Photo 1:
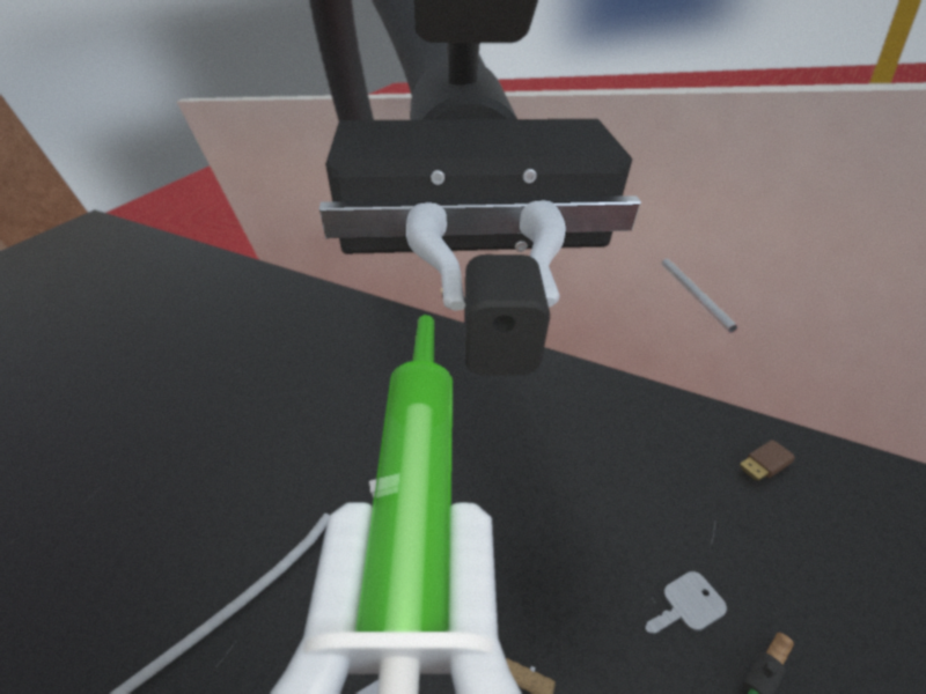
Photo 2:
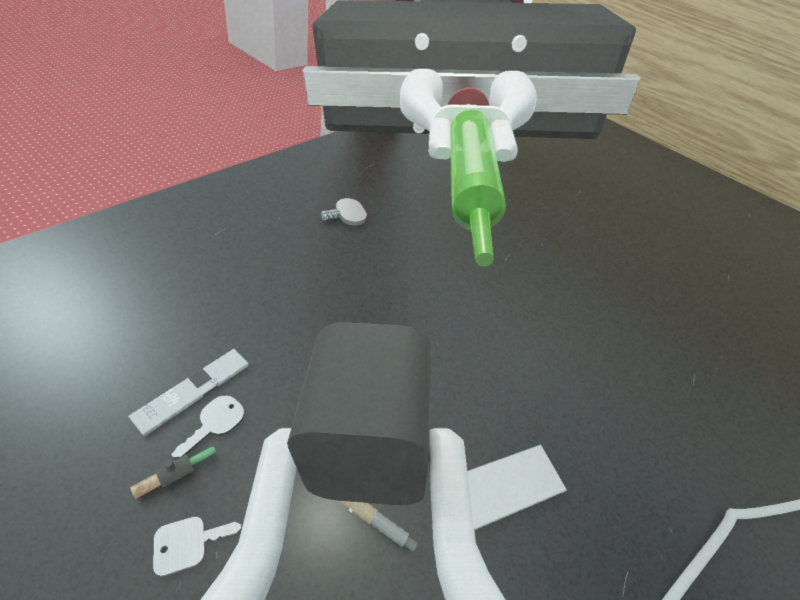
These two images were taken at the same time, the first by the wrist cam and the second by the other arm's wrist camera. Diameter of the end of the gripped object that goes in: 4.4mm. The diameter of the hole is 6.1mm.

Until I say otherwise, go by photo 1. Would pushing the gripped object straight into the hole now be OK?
No. Shift the gripped object 19 mm right and 13 mm away from the camera. Then push it straight in.
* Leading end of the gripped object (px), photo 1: (426, 321)
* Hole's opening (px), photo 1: (504, 323)
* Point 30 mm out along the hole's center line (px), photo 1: (514, 412)
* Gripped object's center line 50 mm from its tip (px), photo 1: (409, 536)
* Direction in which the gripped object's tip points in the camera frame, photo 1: [-0.01, -0.70, 0.72]
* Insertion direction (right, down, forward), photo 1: [-0.01, -0.69, 0.72]
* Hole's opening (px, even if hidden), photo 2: (380, 343)
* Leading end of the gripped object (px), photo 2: (484, 259)
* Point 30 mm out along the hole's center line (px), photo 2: (393, 250)
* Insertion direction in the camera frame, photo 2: [-0.07, 0.70, -0.71]
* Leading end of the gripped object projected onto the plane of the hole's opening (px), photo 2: (490, 306)
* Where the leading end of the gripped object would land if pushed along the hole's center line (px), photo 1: (428, 286)
